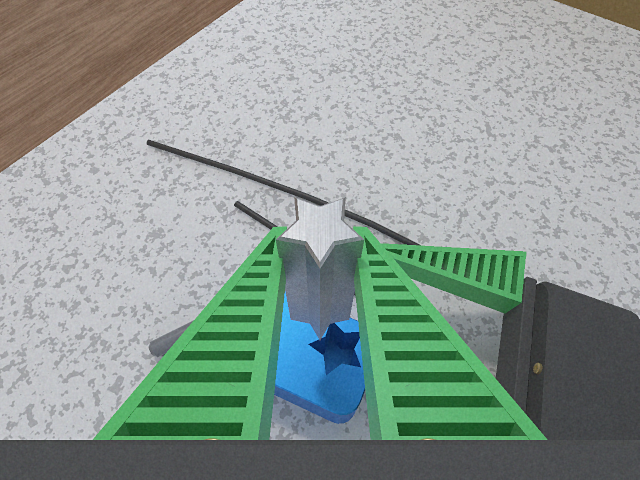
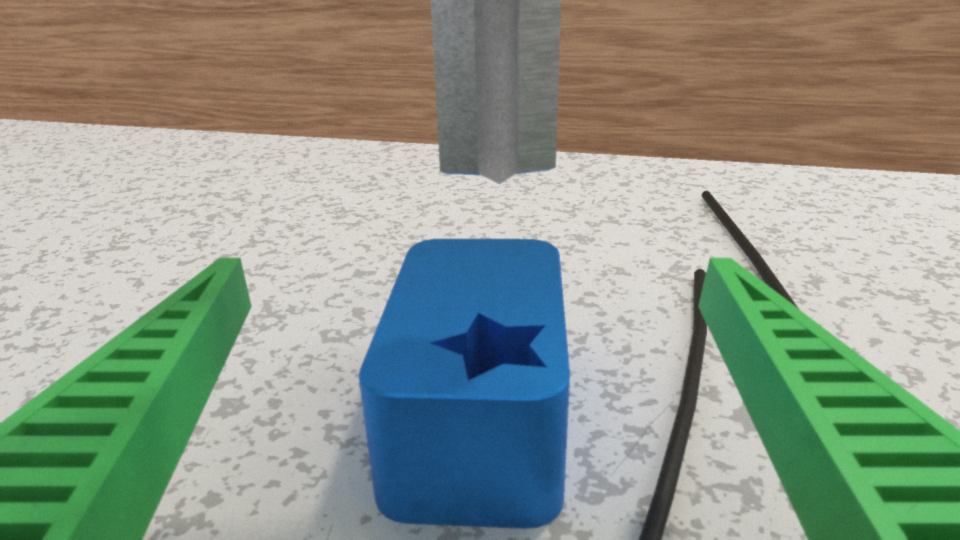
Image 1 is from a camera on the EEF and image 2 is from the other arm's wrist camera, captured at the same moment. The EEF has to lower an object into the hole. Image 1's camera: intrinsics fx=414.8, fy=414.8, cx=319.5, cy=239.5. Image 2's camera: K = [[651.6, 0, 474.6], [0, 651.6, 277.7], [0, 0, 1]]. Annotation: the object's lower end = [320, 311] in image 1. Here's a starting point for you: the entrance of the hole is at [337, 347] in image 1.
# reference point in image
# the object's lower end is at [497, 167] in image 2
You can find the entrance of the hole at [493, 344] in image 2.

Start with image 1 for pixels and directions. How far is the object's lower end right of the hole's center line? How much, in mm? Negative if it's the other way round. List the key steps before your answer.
Leading end at [320, 311], hole at [337, 347]
Gap along the axis ≈ 40.4 mm
Pushed straight in, it lands at [319, 337]
Its miss has a component of 18.4 px left
Scale that way ≈ 1.92 px/mm
Offset = 18.4 / 1.92 = 9.6 mm
=> -9.6
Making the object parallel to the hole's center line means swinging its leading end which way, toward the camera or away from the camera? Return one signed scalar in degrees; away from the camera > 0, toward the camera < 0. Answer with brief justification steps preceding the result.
If it were straight, the object would be seen about 20° from end-on
It's seen about 20° from end-on
Its top leans 20 - 20 = 0°
=> 0
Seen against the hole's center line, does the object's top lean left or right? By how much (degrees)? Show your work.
Leading end at [320, 311]
50 mm back along its center line: [320, 260]
If it were straight, that would be at [320, 260]
The difference has a component of 0.0 px left
At about 2.98 px/mm, that's 0.0 / 2.98 = 0.0 mm
Its top leans asin(0.0 / 50) = 0° that way
=> 0°
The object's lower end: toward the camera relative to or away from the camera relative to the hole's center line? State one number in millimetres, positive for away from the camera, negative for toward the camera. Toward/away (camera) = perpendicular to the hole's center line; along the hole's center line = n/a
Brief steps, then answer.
Image 1: leading end at [320, 311], hole at [337, 347]
Image 2: leading end at [497, 167], hole at [493, 344]
Let g be the gap along the axis, d the offset away from image 1's camera, and s the offset to the right in image 1
s ≈ -9.6 mm
In image 1 it looks 13.9 mm out along the axis: 0.26 g + 0.96 d + 0.08 s = 13.9
In image 2 it looks 39.6 mm out along the axis: 0.84 g + 0.15 d - 0.52 s = 39.6
Solving: g = 40.4 mm, d = 4.3 mm
=> 4.3
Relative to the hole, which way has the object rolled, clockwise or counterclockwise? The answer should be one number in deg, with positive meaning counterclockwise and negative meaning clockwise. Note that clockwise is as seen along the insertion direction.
24
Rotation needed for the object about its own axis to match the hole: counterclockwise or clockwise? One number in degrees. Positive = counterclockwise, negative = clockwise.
-24
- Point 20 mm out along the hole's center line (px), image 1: [339, 335]
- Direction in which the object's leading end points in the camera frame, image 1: [0.00, 0.49, 0.87]
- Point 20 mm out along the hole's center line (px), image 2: [492, 269]
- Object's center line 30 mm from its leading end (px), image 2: [495, 25]
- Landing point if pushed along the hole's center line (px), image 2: [498, 321]
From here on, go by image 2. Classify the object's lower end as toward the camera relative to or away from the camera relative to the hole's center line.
Away
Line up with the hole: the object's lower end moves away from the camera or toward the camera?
Toward
